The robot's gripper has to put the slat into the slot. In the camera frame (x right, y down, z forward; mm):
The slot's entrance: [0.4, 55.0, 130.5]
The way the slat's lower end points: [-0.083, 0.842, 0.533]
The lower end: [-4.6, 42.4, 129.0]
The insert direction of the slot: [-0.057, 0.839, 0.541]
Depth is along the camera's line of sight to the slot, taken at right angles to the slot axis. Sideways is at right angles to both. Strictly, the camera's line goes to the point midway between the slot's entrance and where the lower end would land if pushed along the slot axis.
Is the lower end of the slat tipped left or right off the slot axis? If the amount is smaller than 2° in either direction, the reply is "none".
none

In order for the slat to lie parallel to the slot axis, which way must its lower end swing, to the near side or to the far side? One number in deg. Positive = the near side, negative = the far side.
-1

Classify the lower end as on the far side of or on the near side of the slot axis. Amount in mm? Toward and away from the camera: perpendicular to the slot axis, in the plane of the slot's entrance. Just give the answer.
far side, 5 mm

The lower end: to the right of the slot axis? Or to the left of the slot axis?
left
